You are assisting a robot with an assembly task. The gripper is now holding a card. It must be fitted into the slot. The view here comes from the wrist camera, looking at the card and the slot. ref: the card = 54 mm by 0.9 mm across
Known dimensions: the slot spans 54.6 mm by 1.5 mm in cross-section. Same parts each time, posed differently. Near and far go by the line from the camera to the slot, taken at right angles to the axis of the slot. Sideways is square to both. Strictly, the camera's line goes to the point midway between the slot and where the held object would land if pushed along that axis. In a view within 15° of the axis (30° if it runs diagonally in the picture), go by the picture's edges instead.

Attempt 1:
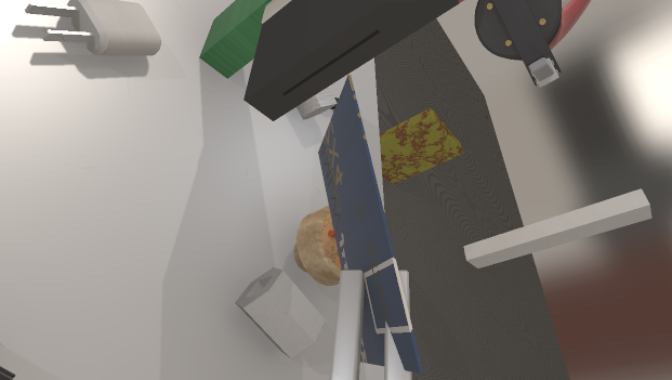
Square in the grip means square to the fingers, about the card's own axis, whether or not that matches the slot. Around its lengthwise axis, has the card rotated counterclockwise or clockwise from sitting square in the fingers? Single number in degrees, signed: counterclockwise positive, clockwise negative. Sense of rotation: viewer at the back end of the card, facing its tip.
-20

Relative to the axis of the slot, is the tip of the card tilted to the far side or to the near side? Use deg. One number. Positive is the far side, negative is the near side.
-15

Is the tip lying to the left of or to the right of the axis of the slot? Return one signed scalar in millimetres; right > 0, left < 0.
2.8

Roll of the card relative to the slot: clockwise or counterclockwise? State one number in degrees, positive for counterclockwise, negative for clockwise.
38

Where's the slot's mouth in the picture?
(327, 65)

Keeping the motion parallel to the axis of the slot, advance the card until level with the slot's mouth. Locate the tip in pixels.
(334, 60)

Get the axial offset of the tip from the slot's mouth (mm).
35.3

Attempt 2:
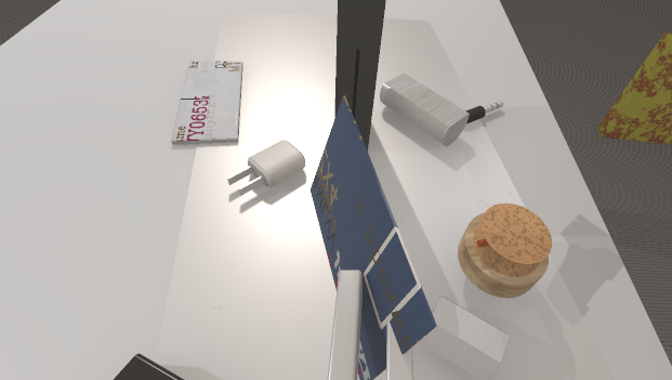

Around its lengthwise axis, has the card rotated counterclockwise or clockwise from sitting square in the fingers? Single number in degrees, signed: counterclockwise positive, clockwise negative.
-22

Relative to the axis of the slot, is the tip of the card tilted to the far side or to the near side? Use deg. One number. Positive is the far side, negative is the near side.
-1

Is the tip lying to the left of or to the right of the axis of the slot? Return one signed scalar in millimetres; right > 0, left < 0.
-9.5

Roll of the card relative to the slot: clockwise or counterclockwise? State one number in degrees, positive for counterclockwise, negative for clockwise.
-14

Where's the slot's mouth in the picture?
(354, 104)

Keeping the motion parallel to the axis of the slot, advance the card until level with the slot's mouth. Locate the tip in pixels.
(332, 105)

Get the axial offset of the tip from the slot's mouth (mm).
28.3

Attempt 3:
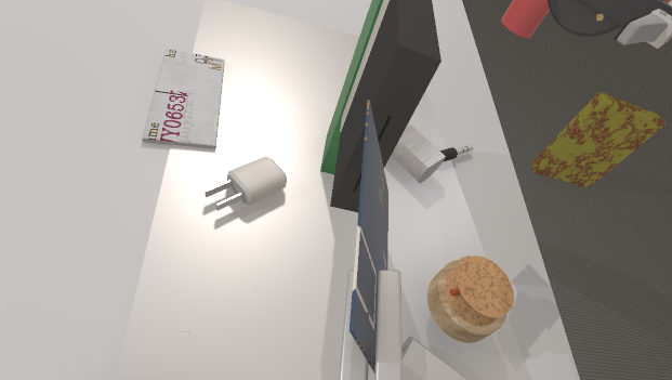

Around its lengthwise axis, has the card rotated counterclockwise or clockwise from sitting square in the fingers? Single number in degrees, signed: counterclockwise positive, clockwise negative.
8

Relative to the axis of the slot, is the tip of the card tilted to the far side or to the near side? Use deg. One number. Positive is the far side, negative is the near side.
0

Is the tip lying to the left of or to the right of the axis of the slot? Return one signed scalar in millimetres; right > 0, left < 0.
4.2

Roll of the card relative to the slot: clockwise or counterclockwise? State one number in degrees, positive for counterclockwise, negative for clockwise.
28

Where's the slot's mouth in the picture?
(369, 158)

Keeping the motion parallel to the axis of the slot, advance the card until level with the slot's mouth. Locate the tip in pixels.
(380, 133)

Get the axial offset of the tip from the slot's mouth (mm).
11.9

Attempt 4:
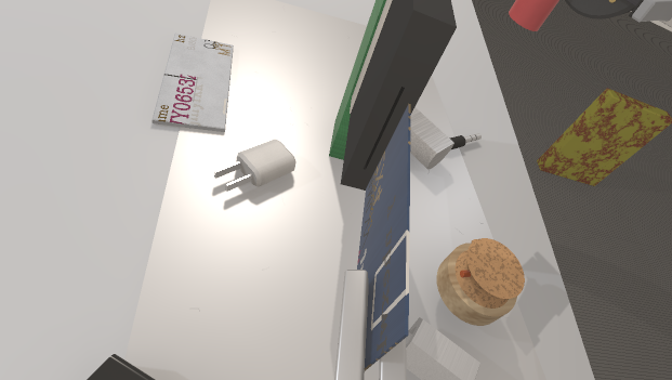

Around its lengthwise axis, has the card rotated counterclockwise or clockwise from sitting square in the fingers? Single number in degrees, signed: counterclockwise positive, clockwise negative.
-20

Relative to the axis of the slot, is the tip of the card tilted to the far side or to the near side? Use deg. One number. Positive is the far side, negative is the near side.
0

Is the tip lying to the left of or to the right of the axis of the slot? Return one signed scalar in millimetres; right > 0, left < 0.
2.1

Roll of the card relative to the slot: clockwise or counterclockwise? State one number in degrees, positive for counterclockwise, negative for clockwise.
0

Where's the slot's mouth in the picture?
(381, 132)

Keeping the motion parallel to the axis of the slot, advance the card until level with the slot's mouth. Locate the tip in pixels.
(386, 121)

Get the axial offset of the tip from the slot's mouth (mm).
20.0

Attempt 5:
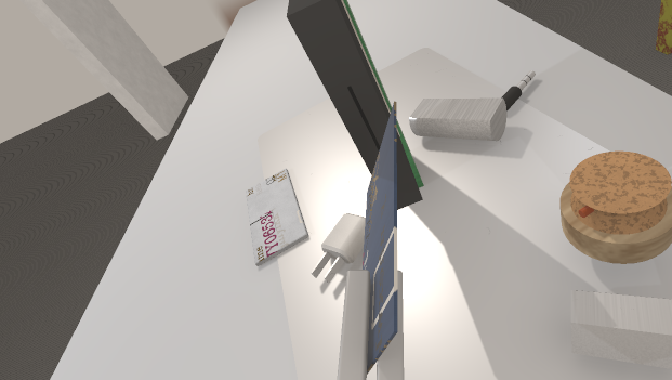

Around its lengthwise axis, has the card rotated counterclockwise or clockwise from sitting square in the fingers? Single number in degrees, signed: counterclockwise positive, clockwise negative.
-13

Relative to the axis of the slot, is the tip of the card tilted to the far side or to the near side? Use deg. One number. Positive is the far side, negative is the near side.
-8

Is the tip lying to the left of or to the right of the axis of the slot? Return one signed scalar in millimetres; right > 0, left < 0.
0.7

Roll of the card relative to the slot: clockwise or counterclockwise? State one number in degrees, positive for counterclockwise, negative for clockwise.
-33

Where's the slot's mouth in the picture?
(375, 140)

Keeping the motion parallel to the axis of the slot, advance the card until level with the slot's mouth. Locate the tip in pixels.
(377, 144)

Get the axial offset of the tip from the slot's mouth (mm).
6.1

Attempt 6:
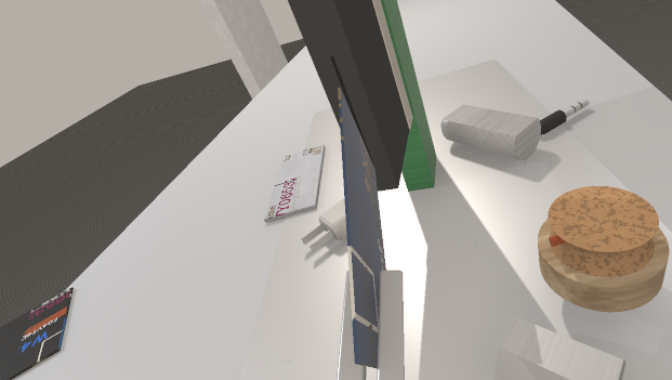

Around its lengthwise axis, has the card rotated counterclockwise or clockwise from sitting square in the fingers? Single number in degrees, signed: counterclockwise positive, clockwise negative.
11

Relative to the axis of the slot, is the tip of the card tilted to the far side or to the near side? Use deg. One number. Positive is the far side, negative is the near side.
-16

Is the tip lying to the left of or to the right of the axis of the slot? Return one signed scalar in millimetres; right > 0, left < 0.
5.2

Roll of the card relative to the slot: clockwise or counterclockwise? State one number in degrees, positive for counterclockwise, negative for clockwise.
-6

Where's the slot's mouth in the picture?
(353, 115)

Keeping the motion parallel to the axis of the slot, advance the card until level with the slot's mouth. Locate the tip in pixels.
(368, 111)

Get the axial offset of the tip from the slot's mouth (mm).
20.5
